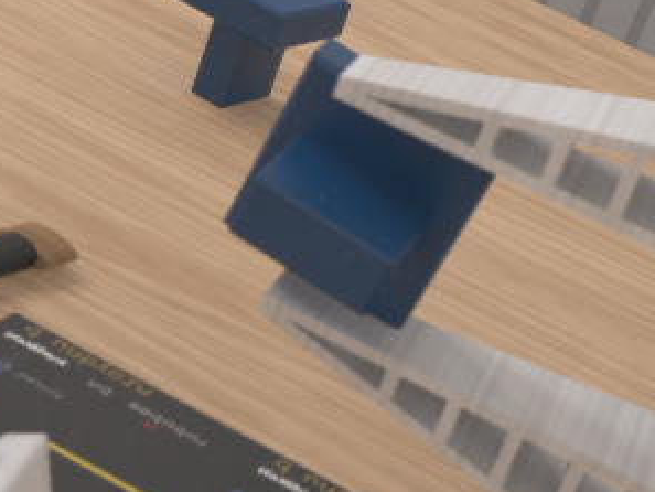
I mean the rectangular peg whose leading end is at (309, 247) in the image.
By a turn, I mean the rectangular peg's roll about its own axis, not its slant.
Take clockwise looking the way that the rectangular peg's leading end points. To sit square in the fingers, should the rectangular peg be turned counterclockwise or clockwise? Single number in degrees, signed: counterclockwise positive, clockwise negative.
-8.8
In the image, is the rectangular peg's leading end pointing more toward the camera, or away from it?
toward
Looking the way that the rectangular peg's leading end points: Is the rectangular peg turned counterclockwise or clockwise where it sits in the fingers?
counterclockwise
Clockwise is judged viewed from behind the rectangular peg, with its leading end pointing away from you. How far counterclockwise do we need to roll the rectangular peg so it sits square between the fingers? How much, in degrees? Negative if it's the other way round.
-8.8
